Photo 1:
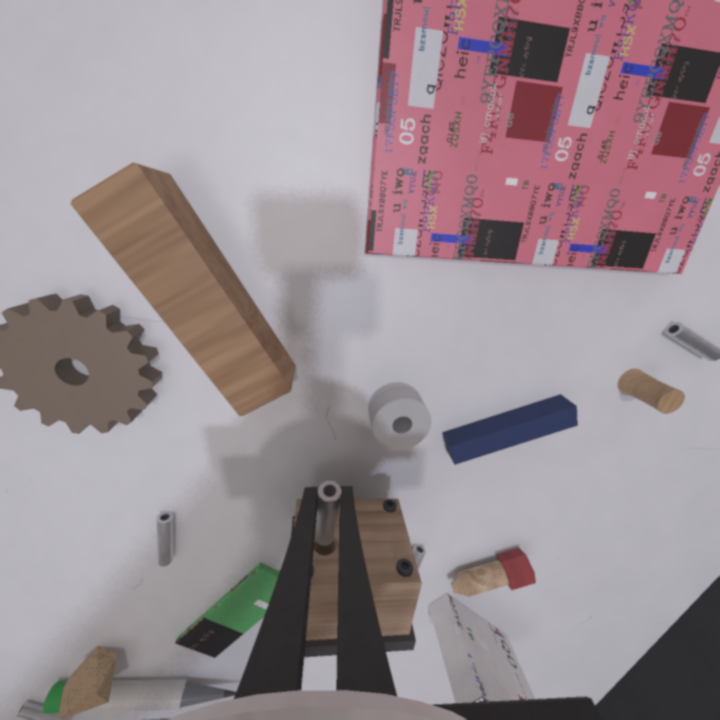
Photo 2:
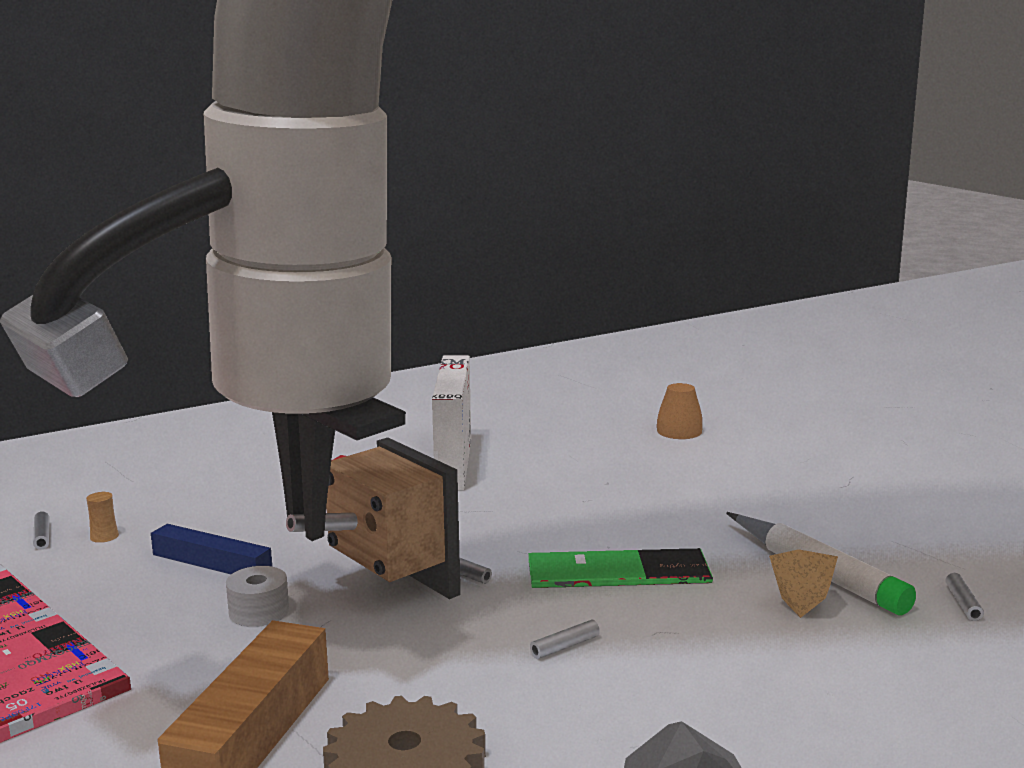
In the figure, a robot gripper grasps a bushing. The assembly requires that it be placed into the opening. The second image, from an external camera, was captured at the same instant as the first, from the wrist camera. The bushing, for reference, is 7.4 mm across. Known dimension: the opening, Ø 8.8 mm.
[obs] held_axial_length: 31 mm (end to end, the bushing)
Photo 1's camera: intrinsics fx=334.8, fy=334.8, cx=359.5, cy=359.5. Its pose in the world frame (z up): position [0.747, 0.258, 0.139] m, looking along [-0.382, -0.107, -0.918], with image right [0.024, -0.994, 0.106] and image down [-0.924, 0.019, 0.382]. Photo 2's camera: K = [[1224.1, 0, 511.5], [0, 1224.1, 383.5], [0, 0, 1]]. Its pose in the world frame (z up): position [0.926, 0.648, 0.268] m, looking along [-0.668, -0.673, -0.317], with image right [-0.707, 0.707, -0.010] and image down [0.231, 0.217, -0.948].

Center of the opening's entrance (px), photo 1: (324, 544)
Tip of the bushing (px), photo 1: (324, 535)
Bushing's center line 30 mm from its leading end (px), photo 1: (329, 492)
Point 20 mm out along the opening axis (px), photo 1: (328, 506)
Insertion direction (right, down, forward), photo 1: [-0.10, 0.92, 0.37]
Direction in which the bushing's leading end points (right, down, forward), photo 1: [-0.11, 0.78, 0.61]
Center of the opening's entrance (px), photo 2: (369, 522)
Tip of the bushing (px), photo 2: (352, 521)
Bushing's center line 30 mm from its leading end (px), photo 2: (293, 523)
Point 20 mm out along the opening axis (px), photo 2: (330, 535)
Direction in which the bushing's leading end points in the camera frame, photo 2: [0.73, 0.05, 0.69]
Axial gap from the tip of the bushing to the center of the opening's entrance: 9.1 mm
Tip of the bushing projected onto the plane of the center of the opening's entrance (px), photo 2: (369, 515)
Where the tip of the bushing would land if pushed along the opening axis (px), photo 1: (323, 552)

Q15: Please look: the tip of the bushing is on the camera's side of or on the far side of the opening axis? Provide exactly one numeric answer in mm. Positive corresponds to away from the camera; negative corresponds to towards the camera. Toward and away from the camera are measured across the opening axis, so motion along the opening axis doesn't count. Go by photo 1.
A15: -3.7

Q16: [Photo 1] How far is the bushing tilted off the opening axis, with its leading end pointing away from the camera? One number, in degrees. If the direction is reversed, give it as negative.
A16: 16

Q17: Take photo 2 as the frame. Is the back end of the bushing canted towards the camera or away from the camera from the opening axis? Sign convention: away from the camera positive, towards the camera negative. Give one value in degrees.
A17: -8

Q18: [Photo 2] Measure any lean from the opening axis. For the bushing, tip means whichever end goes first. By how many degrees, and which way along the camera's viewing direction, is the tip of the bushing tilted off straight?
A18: 8° away from the camera

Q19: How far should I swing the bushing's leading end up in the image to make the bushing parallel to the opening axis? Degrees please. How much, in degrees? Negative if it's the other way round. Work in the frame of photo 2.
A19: 13

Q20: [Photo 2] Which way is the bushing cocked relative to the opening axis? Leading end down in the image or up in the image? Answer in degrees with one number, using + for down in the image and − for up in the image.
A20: 13
